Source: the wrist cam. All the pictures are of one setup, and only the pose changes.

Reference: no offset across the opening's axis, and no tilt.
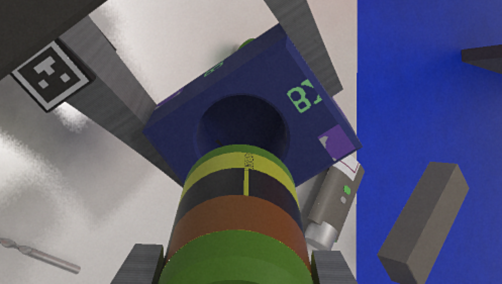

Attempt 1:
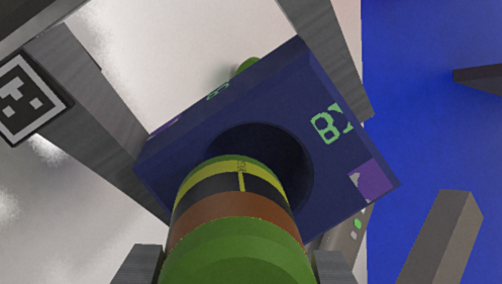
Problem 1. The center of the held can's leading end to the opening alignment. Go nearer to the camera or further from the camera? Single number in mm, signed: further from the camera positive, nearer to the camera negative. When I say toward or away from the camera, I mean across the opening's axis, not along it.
-5.0
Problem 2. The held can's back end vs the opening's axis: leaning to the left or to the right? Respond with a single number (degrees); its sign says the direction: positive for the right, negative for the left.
3

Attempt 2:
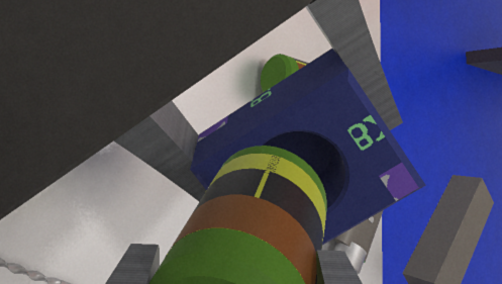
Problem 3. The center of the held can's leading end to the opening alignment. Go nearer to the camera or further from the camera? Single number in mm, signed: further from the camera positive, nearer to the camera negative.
7.7
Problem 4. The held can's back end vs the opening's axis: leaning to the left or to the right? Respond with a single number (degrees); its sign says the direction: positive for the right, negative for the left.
-14

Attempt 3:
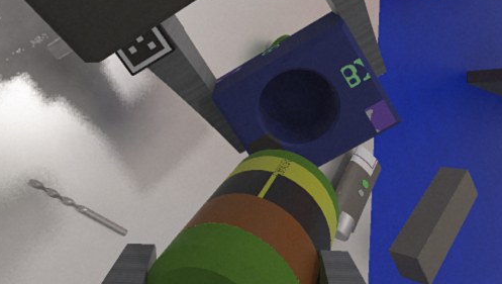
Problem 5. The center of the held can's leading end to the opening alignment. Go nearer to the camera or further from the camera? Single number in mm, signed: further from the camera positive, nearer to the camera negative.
-2.2
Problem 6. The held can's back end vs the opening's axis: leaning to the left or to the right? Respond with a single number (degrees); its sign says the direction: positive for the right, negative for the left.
-19

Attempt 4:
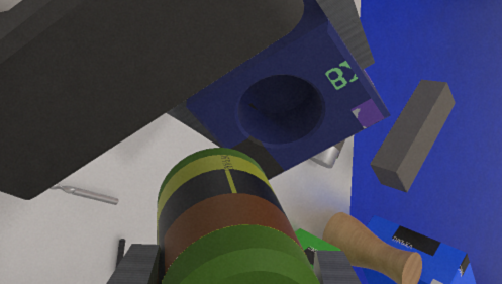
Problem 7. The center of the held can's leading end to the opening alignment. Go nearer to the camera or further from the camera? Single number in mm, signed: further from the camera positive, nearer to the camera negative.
5.2
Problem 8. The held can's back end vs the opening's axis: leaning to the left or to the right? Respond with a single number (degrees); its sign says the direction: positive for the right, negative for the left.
11

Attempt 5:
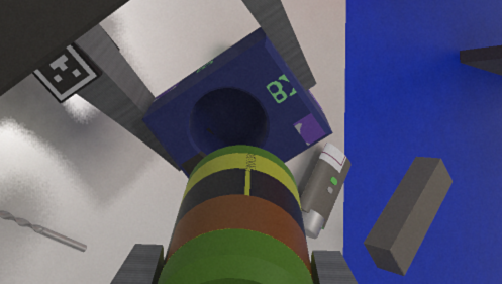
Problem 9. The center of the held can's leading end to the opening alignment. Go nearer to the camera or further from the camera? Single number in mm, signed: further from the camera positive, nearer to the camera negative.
4.6
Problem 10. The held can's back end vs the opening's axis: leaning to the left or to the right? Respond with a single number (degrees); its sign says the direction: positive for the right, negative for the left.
-1

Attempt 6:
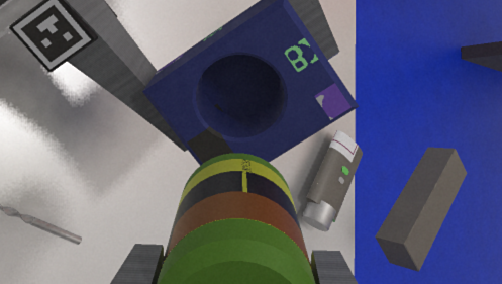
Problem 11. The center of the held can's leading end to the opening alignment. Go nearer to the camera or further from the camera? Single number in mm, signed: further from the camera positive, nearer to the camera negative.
-13.4
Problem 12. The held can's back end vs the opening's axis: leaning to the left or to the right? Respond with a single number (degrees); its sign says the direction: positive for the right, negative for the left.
1

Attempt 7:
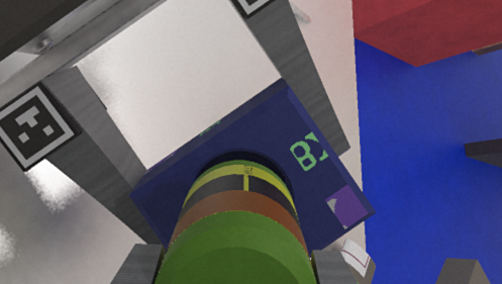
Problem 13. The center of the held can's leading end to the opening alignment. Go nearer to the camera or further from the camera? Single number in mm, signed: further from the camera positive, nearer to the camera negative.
2.1
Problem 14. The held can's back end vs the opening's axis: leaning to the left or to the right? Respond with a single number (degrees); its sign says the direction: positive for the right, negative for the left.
0
